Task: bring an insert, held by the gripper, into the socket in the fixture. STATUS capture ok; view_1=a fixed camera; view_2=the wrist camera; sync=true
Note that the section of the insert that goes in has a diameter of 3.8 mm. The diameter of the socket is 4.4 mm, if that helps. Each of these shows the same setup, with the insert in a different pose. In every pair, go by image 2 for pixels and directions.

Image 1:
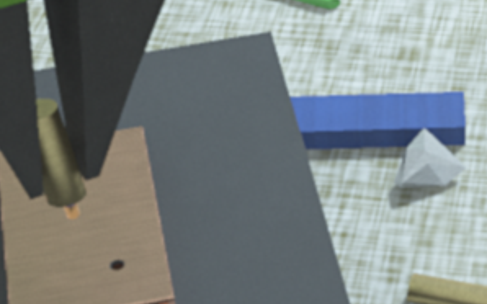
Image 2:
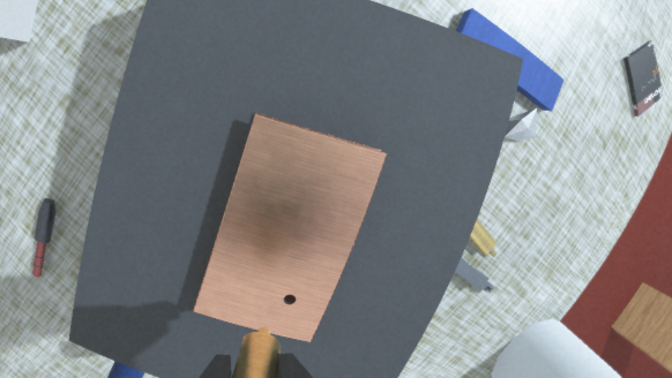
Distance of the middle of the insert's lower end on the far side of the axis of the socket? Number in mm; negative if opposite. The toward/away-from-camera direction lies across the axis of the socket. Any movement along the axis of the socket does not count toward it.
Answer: -2.5
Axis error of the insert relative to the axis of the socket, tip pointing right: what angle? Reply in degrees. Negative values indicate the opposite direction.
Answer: +4
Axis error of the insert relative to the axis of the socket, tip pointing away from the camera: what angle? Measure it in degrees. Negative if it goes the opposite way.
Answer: +2
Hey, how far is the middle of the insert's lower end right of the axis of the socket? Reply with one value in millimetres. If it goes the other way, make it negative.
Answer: -8.9
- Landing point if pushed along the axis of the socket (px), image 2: (265, 294)

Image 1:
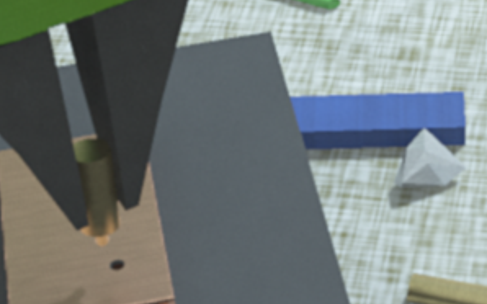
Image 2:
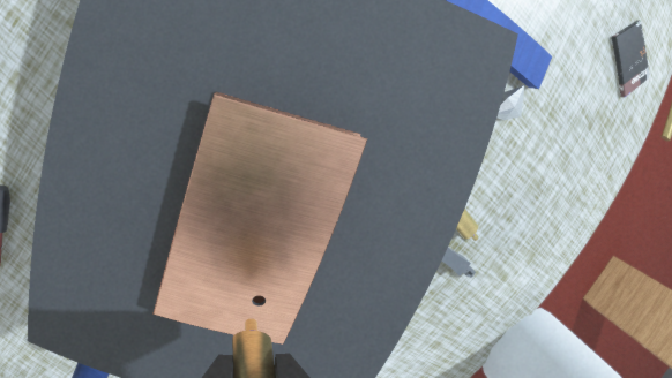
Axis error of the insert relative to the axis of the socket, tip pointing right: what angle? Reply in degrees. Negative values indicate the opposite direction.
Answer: -1
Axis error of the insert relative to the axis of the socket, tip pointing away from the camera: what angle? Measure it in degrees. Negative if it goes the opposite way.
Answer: -8
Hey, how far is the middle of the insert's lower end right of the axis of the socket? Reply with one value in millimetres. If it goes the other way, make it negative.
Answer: -2.9
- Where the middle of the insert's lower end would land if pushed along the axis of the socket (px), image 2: (250, 301)

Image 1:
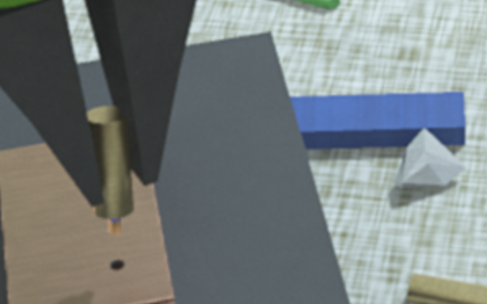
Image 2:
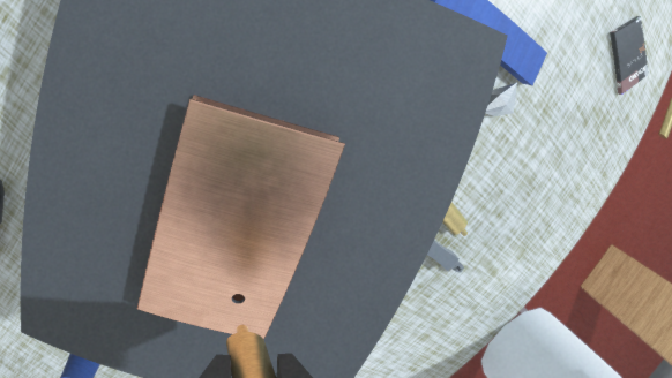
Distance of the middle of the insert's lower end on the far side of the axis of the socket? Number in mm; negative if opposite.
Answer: +1.2
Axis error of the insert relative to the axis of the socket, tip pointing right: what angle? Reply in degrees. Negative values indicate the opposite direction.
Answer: -8
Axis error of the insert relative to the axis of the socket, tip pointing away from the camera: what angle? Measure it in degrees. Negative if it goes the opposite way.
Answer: +6
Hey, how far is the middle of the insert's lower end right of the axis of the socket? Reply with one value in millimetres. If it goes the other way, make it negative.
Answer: +1.4
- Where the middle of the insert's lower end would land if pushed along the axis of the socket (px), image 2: (242, 301)
